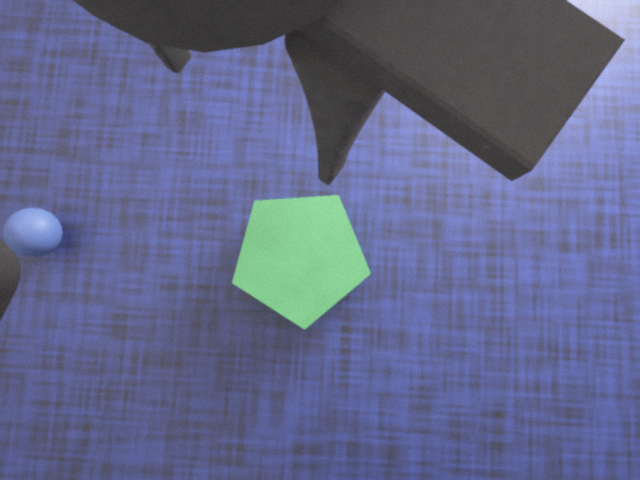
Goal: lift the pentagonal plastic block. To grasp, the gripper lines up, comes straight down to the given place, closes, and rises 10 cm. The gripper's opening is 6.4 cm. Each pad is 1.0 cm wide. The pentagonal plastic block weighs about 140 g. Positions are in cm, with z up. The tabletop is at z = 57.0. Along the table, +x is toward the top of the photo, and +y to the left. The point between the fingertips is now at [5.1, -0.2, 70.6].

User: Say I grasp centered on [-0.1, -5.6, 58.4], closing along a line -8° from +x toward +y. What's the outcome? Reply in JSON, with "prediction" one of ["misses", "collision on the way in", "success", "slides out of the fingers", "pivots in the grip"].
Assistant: {"prediction": "slides out of the fingers"}
